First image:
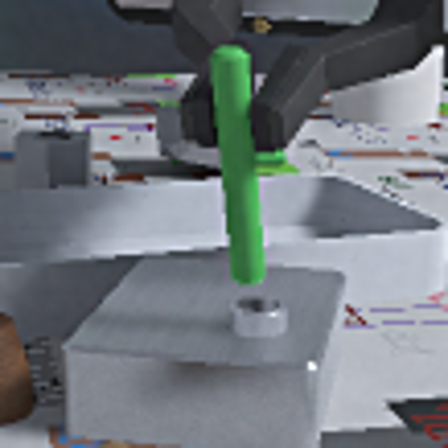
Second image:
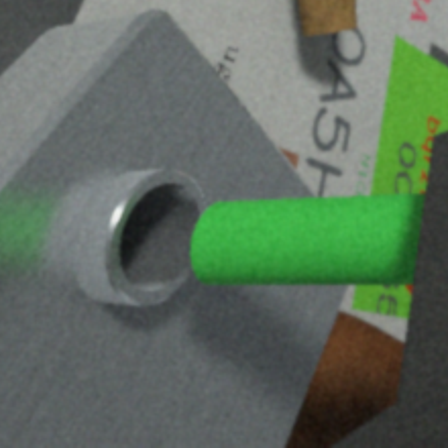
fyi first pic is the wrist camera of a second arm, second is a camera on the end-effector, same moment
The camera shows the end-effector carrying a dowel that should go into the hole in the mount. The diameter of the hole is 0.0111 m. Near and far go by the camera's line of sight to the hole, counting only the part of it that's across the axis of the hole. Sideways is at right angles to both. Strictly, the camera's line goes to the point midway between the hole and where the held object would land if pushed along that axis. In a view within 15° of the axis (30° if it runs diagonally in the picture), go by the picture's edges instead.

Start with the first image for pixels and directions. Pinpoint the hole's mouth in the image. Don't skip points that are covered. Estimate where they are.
(257, 304)

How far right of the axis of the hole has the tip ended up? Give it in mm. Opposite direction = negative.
-2.1

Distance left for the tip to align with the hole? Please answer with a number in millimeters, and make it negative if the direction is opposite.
-2.1

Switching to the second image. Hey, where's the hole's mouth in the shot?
(161, 235)

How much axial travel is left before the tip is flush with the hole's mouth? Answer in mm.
5.5 mm

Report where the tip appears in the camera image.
(206, 242)

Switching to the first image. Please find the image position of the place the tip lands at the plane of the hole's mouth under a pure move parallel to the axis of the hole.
(248, 304)

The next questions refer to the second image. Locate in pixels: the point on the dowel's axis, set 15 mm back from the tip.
(315, 240)

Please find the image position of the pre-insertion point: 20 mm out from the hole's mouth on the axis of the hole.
(288, 237)

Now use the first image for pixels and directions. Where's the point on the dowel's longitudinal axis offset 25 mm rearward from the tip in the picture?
(240, 181)

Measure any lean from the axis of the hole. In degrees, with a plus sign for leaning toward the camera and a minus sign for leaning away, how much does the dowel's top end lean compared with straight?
+5°

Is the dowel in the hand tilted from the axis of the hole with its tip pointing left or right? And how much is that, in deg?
6° right

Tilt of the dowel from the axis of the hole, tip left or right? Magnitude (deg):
6° right

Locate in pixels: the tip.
(249, 282)

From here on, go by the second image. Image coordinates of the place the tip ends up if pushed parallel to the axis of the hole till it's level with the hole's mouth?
(174, 241)
